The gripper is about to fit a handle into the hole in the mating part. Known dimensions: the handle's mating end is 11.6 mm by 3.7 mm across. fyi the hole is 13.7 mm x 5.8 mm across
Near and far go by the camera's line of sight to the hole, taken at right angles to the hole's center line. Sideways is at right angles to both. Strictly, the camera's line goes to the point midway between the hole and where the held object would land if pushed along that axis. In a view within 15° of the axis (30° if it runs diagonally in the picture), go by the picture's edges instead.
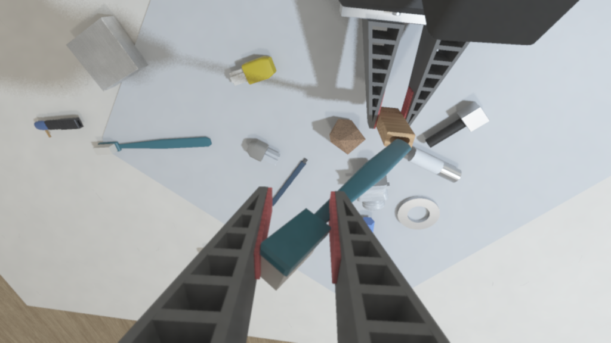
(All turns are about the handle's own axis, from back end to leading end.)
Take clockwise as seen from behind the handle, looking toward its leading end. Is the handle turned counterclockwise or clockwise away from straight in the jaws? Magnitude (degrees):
Clockwise, 21°
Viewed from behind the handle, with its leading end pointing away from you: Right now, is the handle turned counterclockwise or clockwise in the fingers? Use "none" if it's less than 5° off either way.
Clockwise
